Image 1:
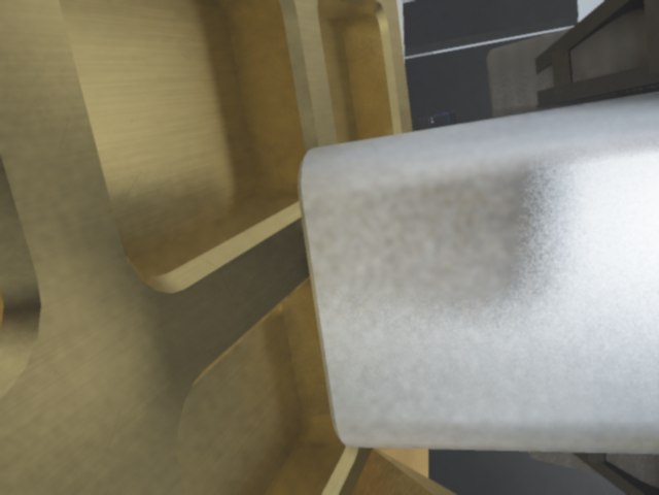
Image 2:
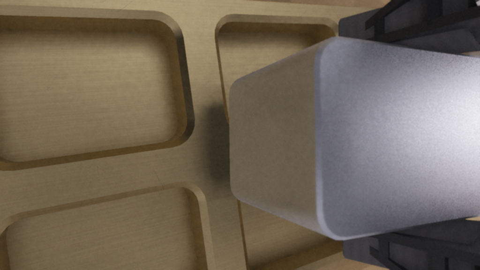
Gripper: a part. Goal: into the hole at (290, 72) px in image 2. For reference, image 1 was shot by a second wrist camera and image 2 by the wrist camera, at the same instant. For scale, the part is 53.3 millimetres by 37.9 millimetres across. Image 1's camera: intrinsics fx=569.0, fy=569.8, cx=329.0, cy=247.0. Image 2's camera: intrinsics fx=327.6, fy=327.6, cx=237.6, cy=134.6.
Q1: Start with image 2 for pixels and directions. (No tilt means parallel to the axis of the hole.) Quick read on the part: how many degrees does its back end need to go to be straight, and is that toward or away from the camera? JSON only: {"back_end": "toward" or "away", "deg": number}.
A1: {"back_end": "away", "deg": 2.8}
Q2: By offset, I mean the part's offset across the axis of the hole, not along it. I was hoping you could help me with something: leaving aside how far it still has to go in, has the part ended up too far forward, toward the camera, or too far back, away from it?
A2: forward
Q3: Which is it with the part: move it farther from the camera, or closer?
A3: Move it farther from the camera, 11 mm.
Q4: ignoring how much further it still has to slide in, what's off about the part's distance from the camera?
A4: it's too close
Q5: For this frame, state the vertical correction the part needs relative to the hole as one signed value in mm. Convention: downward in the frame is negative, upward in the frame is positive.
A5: +24 mm
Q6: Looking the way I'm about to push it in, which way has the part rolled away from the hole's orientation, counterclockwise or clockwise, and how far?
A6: Clockwise, 6.9°.
